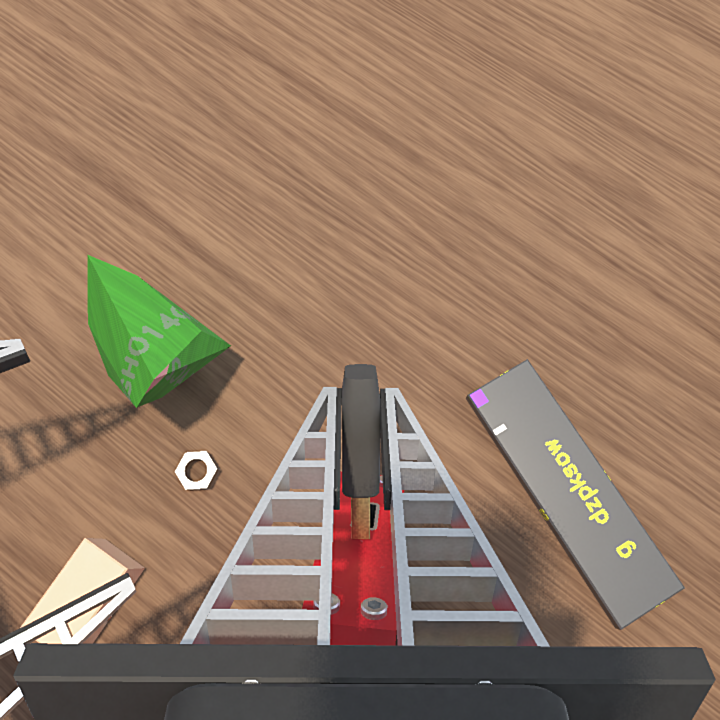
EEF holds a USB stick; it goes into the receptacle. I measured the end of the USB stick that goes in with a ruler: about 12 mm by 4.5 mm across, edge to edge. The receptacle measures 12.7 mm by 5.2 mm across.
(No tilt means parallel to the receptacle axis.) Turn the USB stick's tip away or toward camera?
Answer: away
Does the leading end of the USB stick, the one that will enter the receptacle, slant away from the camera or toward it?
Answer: toward
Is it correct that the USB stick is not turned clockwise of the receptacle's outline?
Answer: Yes
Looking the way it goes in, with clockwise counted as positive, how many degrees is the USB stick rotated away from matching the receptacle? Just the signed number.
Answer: -6.2
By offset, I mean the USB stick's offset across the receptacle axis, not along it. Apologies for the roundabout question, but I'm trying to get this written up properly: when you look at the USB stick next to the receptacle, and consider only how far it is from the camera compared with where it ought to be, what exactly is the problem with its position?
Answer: It's too close to the camera
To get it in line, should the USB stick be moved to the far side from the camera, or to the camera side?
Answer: To the far side from the camera, 11 mm.
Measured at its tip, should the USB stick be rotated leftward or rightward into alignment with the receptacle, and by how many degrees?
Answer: Leftward, 3.2°
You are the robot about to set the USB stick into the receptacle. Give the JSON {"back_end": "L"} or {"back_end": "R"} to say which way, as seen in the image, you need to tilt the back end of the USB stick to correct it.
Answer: {"back_end": "R"}
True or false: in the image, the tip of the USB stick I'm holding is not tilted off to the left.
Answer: True
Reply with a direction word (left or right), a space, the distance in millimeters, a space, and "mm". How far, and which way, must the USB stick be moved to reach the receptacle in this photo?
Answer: right 1 mm
